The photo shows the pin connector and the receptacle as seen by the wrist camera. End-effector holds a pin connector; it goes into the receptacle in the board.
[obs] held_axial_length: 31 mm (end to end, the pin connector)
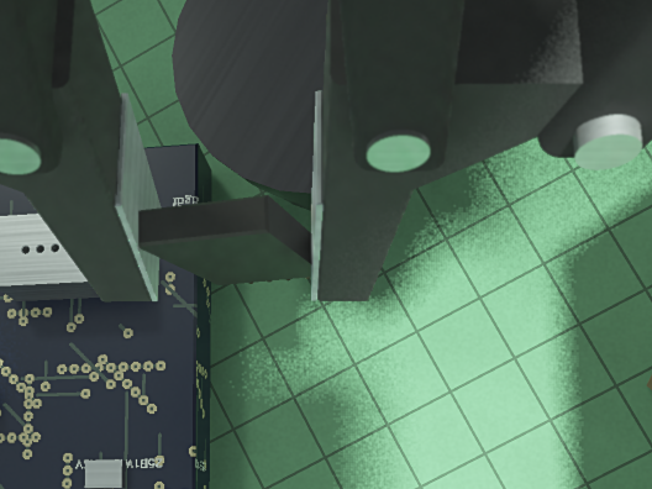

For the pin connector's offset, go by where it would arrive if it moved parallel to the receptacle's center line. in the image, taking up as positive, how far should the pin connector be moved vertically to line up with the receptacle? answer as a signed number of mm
+13.9 mm
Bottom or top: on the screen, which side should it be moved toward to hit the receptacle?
top
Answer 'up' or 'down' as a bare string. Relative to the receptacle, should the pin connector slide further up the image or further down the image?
up
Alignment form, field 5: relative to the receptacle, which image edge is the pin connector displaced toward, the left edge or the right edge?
Right edge
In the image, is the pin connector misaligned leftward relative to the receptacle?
No
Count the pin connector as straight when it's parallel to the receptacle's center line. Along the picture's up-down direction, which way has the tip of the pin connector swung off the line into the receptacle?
Upward
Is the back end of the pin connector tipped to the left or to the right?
left
